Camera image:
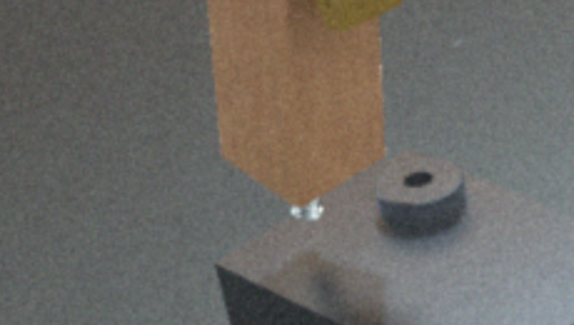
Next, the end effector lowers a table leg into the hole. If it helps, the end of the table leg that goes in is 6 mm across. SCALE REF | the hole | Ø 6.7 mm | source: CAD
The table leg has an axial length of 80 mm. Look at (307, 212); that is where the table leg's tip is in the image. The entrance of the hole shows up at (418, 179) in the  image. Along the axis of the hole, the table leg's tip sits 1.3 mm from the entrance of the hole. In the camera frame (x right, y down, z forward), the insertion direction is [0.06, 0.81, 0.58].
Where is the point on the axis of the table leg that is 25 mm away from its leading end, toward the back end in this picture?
(301, 122)
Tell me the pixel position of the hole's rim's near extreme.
(420, 187)
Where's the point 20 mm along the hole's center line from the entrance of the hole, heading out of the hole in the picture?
(402, 100)
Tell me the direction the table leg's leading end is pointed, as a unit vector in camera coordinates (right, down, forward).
[-0.11, 0.71, 0.70]
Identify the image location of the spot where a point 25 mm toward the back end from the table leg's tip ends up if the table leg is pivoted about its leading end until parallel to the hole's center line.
(284, 111)
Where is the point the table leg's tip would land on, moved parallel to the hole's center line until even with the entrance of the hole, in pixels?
(308, 217)
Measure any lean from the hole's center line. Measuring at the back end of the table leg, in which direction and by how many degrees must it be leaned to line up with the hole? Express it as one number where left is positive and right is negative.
+6.9°
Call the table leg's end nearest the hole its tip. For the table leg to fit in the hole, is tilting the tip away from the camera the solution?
No
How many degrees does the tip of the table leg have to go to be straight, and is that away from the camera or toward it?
11.5°, toward the camera
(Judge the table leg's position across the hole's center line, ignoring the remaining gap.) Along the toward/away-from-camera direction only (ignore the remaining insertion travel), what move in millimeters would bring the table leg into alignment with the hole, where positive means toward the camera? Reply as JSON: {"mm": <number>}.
{"mm": -6.9}
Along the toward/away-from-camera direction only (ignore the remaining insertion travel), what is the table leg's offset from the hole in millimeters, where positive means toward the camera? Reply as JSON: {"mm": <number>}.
{"mm": 6.9}
